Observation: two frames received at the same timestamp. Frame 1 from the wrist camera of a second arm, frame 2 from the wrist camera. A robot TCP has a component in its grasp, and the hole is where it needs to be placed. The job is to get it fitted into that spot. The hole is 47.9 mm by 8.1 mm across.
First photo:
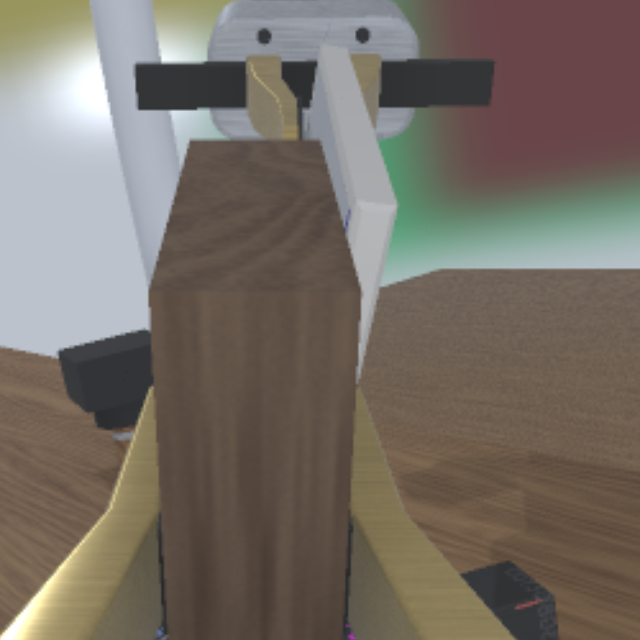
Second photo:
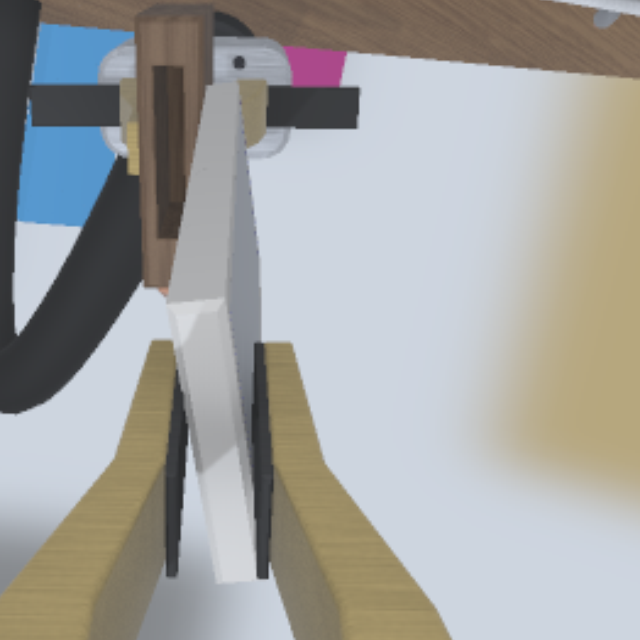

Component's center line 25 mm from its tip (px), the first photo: [342, 266]
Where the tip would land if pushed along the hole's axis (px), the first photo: [366, 386]
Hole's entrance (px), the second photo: [169, 156]
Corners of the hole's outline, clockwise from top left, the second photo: [152, 66], [183, 66], [185, 239], [157, 238]
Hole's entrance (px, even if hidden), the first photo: [253, 385]

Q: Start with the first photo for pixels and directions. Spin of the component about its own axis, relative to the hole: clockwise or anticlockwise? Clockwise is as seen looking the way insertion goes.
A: Anticlockwise

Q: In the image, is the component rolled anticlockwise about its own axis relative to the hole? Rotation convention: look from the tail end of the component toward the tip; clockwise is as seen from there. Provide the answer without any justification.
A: Yes

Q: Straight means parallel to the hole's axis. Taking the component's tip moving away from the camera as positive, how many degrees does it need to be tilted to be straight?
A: -5°

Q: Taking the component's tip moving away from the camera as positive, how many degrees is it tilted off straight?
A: 5°

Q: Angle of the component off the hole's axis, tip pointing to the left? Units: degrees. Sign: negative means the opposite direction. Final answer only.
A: 1
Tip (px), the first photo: [352, 324]
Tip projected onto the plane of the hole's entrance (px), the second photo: [236, 155]
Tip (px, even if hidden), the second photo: [235, 176]
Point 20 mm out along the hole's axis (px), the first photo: [253, 334]
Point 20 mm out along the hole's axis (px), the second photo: [163, 172]

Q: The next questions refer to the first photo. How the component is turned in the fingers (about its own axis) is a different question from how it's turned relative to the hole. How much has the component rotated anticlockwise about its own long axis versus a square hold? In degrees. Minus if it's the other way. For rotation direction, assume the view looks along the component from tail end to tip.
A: 8
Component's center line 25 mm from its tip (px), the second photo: [233, 213]

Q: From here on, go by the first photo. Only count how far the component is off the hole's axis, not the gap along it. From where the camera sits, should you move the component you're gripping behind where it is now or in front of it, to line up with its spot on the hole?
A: In front

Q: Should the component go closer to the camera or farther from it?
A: Closer

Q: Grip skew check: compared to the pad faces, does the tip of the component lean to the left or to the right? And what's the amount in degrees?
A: Right, 1°

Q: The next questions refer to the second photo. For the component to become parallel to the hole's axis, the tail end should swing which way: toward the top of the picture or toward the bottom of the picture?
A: Up

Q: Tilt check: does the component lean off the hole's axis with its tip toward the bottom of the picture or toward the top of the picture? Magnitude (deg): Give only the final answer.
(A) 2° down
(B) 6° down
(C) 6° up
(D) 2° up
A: C
